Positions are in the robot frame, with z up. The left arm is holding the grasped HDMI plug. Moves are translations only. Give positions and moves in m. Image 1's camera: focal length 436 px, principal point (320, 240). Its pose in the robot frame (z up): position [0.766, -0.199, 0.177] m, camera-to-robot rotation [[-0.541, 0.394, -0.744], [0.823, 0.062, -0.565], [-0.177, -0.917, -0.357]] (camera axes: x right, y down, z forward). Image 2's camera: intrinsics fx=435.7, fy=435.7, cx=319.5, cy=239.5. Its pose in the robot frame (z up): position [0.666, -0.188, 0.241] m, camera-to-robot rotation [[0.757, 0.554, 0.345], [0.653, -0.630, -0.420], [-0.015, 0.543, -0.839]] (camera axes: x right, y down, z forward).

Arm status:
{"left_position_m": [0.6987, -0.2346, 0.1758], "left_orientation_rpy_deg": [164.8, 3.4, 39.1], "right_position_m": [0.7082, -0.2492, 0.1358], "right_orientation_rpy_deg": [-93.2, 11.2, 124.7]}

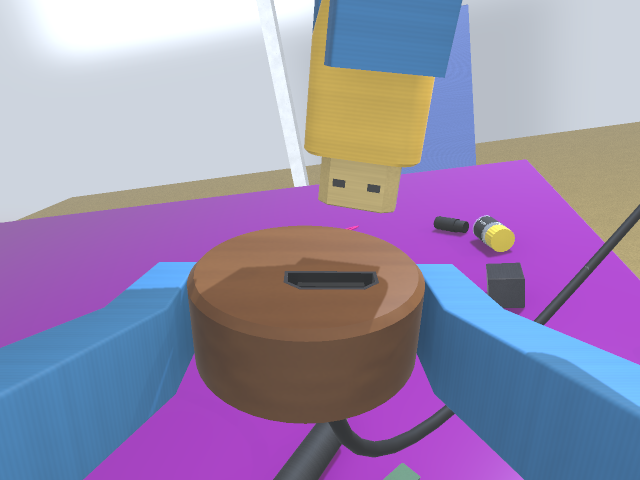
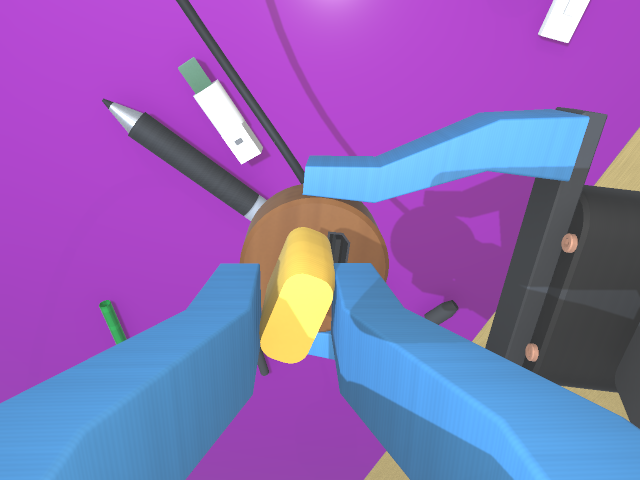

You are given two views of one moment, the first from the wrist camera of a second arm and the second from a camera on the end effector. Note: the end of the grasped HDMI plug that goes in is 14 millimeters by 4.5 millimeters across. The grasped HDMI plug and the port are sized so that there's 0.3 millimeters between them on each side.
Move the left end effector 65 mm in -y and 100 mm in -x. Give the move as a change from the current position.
[-0.1000, -0.0650, 0.0000]
